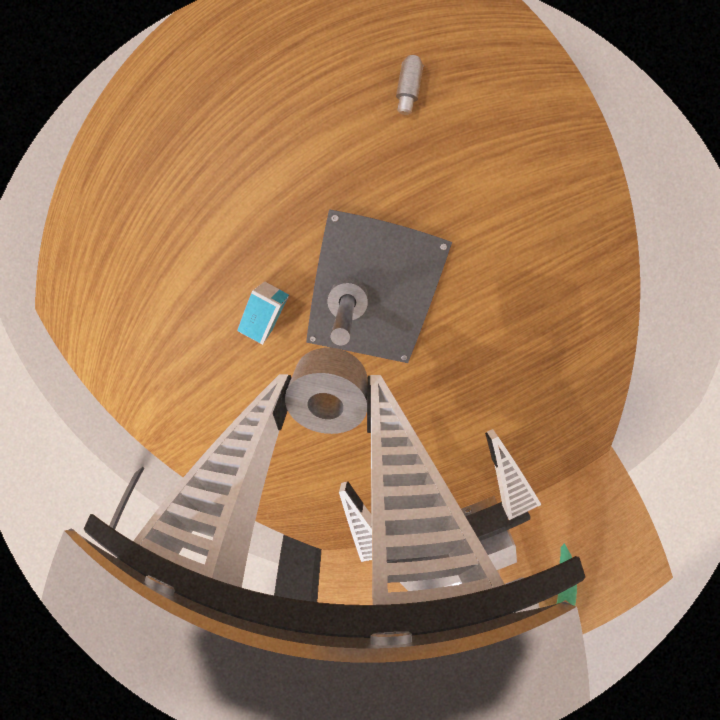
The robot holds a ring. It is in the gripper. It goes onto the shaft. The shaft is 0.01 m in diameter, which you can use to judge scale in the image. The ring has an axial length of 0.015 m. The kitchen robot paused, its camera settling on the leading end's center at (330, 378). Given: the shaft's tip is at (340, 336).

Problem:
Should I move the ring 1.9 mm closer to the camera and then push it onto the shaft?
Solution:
Not yet. That move goes the wrong way. Move the ring 1.9 mm farther from the camera. Then slide it straight on.
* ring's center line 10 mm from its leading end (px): (327, 396)
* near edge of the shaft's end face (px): (342, 328)
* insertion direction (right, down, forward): [0.00, -0.56, 0.83]
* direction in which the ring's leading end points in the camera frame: [0.00, -0.56, 0.83]
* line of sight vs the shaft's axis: 28 deg
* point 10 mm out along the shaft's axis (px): (338, 346)
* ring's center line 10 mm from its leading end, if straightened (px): (327, 396)
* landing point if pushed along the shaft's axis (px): (339, 333)
